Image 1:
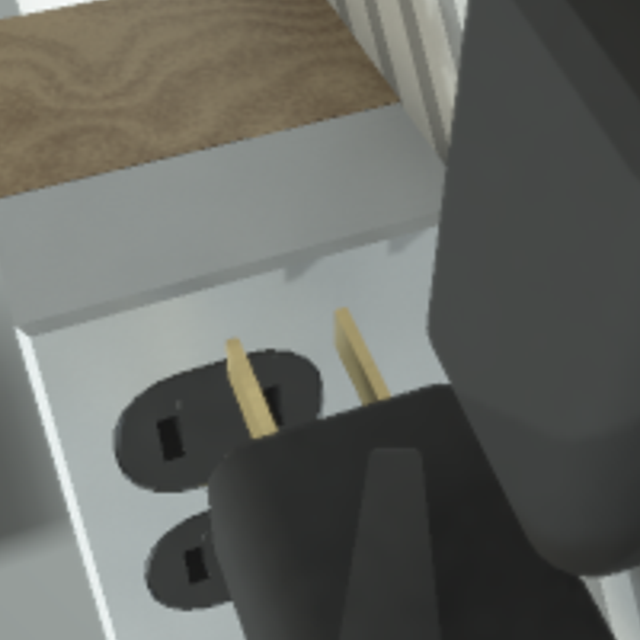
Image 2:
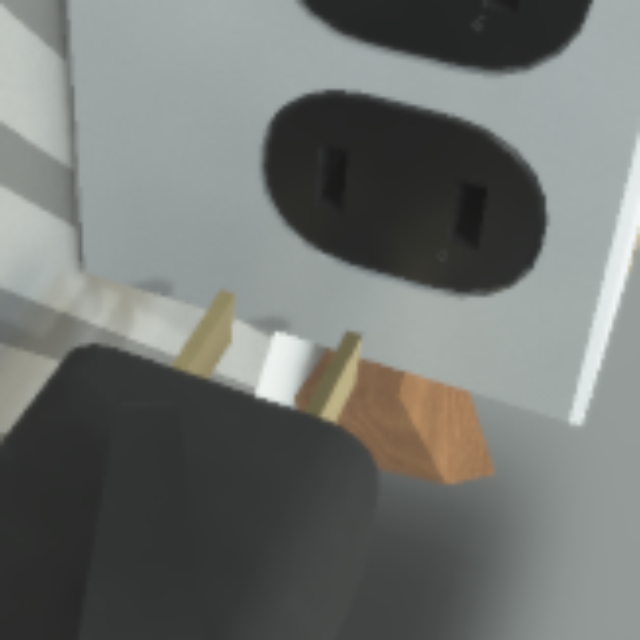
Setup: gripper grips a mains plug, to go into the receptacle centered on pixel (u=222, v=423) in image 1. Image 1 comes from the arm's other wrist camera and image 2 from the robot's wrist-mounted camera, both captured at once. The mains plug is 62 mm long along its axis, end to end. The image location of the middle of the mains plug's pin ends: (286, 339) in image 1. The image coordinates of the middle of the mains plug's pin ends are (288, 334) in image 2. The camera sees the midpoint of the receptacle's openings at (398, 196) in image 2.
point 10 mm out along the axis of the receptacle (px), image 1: (246, 483)
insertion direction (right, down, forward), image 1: [-0.39, -0.59, 0.71]
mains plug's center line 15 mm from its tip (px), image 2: (229, 436)
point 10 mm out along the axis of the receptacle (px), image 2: (363, 268)
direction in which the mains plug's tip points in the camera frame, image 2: [0.40, -0.50, 0.77]
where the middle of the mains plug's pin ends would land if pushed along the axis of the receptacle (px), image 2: (307, 298)
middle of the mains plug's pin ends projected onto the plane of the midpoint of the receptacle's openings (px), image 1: (272, 310)

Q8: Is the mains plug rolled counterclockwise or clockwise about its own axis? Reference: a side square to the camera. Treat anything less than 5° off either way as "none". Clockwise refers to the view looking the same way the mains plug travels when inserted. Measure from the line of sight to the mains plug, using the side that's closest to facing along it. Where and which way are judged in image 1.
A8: clockwise

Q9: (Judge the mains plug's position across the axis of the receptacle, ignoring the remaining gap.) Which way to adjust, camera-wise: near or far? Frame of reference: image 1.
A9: Far.

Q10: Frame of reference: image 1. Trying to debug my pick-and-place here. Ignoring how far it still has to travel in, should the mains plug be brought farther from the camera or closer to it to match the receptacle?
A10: Farther

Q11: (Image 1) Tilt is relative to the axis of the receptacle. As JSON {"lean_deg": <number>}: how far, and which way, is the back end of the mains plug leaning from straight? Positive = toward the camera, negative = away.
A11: {"lean_deg": -5}

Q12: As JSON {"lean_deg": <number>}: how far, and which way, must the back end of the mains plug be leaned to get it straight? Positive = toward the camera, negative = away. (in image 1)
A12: {"lean_deg": 5}

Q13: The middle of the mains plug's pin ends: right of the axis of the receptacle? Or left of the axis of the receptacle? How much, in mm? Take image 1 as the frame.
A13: 11 mm right
